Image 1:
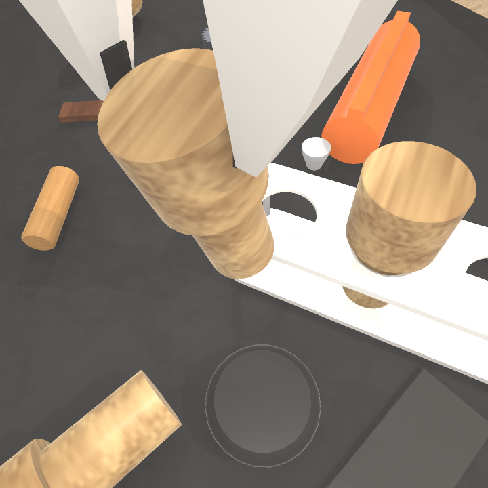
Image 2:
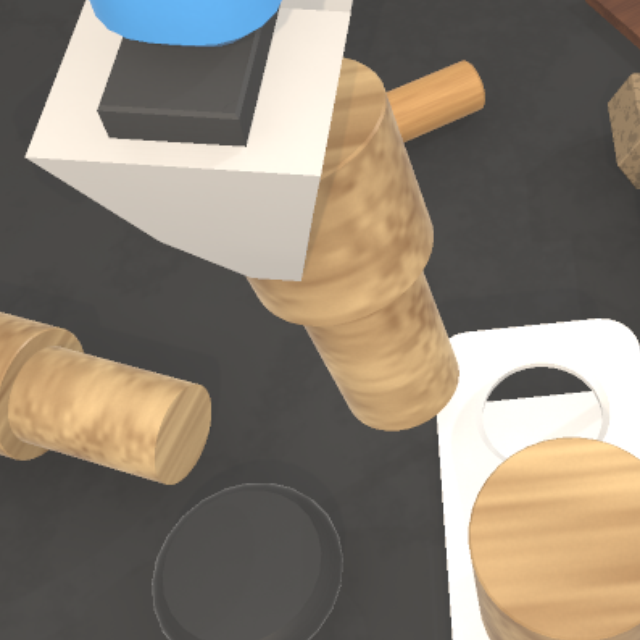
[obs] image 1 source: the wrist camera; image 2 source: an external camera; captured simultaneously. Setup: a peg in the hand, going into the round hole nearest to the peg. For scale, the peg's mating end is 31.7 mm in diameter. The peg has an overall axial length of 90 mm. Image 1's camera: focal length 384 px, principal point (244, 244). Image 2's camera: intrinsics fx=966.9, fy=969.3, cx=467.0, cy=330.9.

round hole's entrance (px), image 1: (286, 210)
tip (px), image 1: (241, 248)
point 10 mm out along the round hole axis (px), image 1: (286, 198)
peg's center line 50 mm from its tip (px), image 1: (210, 185)
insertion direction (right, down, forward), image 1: [0.06, 0.55, 0.83]
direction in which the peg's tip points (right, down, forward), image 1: [0.22, 0.47, 0.86]
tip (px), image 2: (402, 381)
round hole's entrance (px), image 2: (542, 410)
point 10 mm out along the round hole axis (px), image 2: (542, 392)
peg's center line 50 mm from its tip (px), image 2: (344, 256)
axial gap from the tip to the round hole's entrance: 9.9 mm
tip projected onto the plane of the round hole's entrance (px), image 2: (406, 399)
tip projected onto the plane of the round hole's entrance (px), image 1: (242, 259)
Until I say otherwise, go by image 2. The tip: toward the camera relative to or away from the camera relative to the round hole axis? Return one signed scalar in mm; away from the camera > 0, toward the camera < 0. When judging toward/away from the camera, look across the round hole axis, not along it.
+8.7
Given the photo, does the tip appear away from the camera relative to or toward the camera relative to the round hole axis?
away
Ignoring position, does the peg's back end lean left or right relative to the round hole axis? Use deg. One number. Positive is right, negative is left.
-8.4
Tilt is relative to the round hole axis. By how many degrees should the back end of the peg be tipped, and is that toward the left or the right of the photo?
8.4°, toward the right.
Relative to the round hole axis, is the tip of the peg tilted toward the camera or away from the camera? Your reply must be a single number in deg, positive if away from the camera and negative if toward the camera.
-6.6
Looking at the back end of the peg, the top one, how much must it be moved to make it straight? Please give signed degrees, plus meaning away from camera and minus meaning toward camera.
-6.6°
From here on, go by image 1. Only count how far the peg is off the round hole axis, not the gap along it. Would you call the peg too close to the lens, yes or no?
Yes
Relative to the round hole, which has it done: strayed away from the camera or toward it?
toward
